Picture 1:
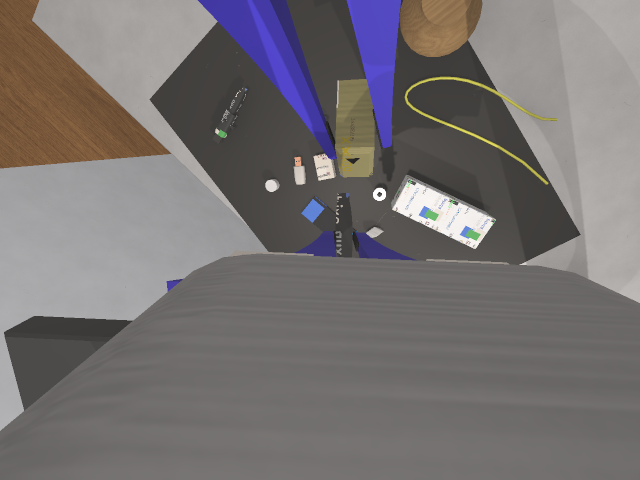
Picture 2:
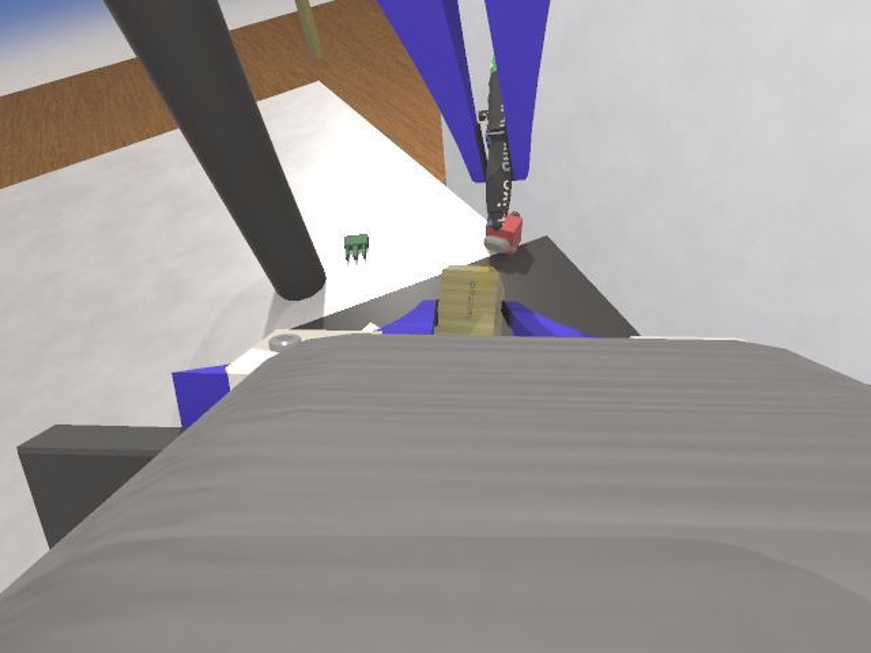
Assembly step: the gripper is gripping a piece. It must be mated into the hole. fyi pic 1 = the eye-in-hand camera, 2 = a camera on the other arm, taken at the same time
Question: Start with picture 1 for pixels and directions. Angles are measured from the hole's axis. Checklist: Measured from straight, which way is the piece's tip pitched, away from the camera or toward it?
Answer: The tip is pitched 5° toward the camera.

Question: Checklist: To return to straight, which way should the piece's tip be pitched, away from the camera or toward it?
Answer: The tip should be pitched 5° away from the camera.

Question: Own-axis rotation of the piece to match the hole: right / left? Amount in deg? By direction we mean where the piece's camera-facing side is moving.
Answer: Hard to tell from this view: somewhere between 37 deg left and 3 deg right. I'd look again from closer, or from another side.
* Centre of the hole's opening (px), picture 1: (352, 160)
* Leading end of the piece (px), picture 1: (343, 194)
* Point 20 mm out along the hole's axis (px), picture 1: (351, 196)
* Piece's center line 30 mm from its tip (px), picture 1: (344, 250)
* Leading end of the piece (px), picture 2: (496, 227)
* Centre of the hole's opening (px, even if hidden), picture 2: (477, 270)
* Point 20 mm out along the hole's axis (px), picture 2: (483, 217)
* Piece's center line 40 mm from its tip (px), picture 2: (502, 132)
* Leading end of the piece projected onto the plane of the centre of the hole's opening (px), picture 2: (491, 273)
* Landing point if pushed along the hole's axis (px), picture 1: (344, 163)

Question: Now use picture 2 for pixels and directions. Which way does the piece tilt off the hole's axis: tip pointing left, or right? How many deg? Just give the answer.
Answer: Right, 2 deg

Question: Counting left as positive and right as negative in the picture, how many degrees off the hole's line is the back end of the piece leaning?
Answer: 2°
